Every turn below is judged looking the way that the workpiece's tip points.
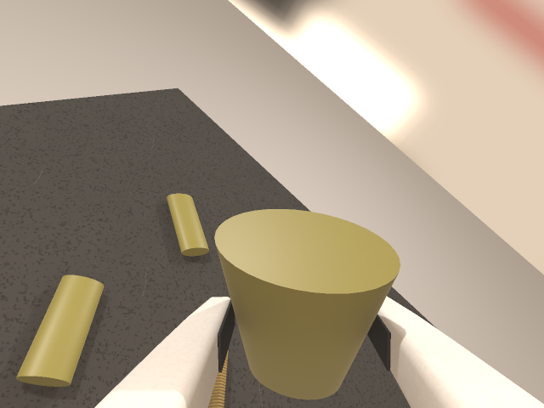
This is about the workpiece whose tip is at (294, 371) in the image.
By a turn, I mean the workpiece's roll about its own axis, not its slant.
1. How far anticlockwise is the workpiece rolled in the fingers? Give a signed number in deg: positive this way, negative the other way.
-13
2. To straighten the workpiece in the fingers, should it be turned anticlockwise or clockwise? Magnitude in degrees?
anticlockwise, 13 deg
